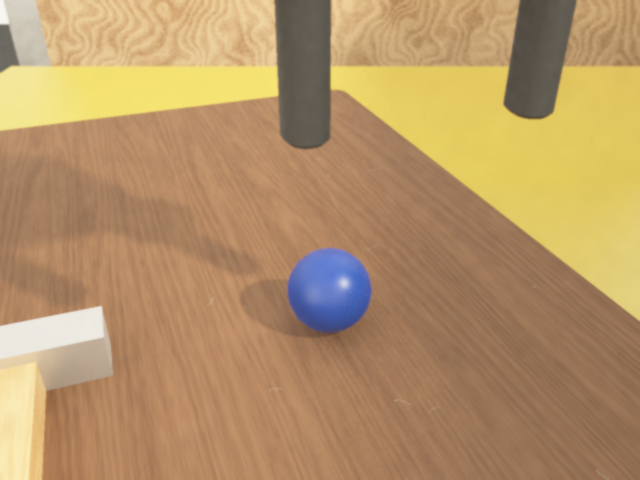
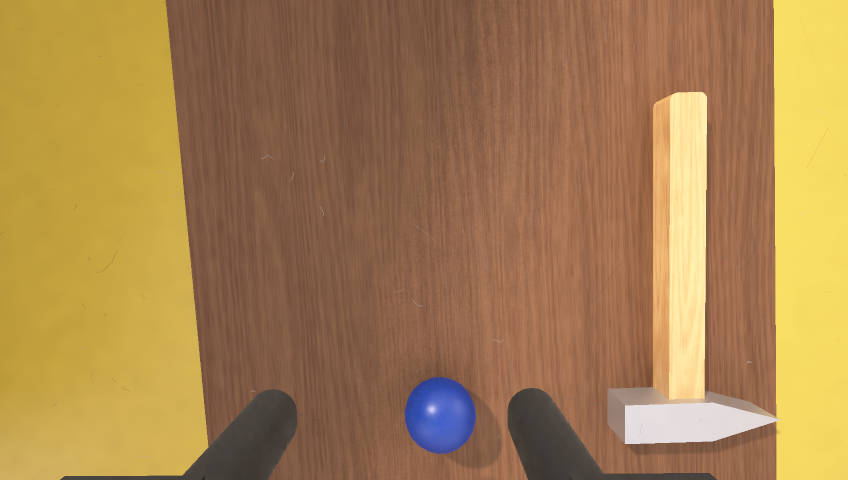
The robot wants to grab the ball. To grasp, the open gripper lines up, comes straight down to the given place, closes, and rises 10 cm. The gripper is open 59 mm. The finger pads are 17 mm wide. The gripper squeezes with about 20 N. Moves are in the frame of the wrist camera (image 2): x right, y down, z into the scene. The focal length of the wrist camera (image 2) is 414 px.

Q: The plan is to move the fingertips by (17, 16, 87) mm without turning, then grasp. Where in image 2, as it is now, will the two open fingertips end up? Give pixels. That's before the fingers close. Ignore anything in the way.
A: (386, 373) and (505, 372)

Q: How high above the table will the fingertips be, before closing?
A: 21 mm

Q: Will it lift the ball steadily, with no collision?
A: No

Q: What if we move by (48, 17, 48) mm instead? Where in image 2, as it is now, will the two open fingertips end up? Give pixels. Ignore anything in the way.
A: (453, 405) and (601, 404)
